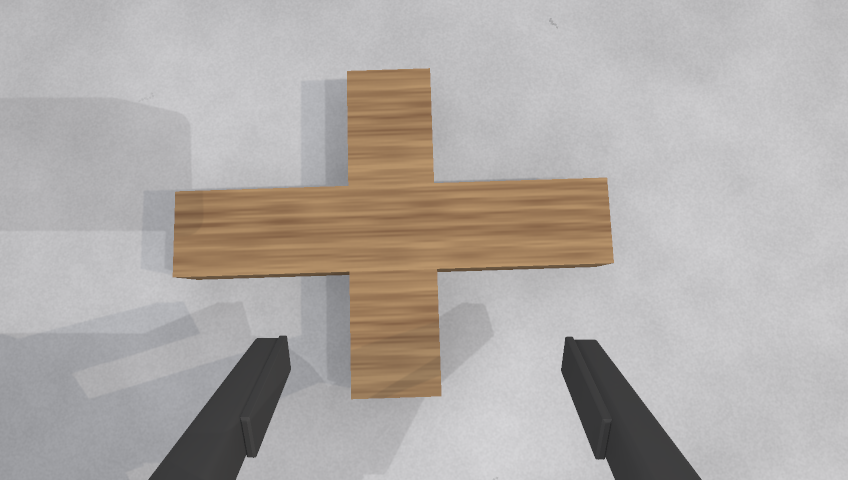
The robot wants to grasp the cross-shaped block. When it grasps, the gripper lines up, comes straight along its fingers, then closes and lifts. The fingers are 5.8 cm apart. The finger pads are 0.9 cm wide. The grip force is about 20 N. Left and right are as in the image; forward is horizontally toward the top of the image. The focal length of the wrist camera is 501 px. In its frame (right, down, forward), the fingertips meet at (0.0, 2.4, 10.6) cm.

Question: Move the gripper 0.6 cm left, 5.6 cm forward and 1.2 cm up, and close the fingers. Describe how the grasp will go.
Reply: The fingers miss it, and close on air.

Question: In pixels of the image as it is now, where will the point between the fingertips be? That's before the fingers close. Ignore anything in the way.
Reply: (394, 78)

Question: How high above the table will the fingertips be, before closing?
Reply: 4.2 cm

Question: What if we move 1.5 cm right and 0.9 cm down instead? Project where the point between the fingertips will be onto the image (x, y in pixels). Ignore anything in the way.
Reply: (490, 349)

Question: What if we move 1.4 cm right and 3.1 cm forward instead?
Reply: (491, 207)
